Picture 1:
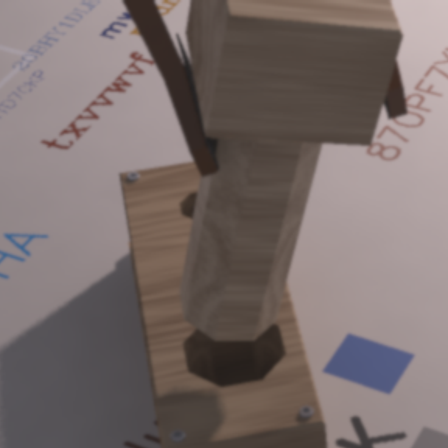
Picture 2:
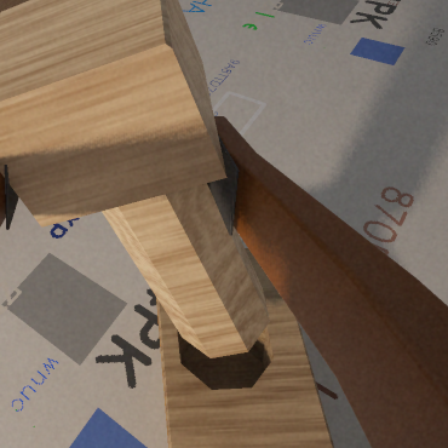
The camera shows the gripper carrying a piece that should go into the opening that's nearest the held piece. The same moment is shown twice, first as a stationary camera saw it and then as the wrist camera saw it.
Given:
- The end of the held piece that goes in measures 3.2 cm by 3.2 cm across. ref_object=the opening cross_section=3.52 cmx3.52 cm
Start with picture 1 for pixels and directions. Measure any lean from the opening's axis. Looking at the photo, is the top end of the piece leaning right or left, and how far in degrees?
Right, 14.9°
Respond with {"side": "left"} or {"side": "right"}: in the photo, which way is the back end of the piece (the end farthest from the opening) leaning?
{"side": "right"}
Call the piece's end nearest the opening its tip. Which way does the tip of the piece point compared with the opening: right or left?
Left
